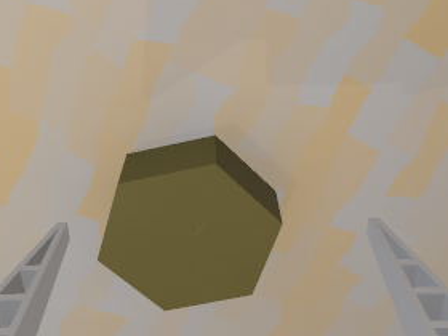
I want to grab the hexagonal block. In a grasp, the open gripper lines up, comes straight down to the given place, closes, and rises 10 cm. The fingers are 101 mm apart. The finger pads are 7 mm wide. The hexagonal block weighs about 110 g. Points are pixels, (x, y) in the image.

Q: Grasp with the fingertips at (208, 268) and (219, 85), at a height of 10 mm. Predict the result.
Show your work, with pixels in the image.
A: Way in: a finger hits the hexagonal block at (215, 290).
Answer: A finger hits the hexagonal block on the way in.
